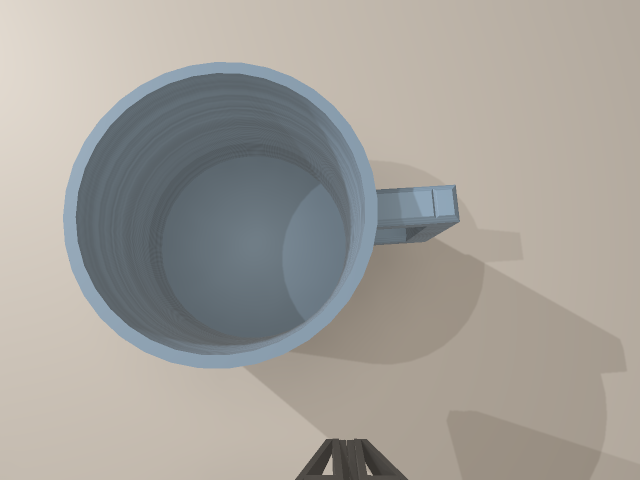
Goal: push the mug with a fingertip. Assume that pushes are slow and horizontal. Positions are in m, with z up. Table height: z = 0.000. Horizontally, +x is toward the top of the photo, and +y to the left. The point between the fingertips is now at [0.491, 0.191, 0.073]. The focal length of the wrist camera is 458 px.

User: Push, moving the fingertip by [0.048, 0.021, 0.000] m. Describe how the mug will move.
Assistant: It slides along with almost no turn.

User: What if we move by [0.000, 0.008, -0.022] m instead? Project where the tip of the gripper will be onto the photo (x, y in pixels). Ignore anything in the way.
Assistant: [317, 425]
